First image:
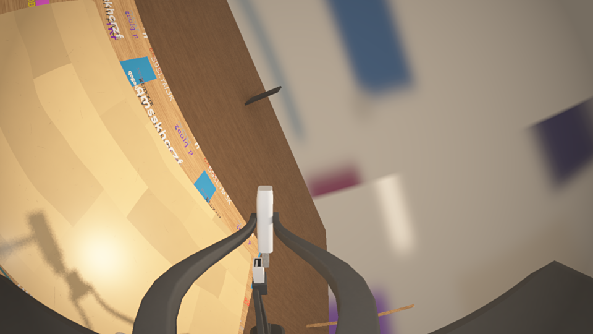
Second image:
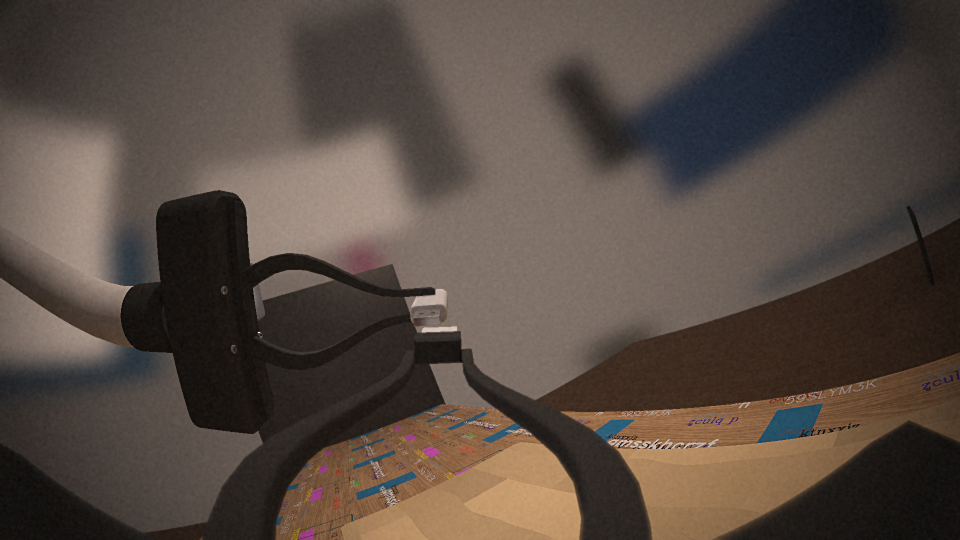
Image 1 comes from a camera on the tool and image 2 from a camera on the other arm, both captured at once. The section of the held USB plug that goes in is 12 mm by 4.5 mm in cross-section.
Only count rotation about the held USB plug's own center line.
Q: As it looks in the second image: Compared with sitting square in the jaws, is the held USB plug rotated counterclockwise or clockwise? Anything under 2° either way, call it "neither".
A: neither
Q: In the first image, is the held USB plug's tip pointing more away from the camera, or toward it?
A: away
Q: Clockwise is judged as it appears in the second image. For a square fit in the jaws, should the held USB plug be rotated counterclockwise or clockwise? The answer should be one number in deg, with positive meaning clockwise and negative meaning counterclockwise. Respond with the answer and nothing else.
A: 0
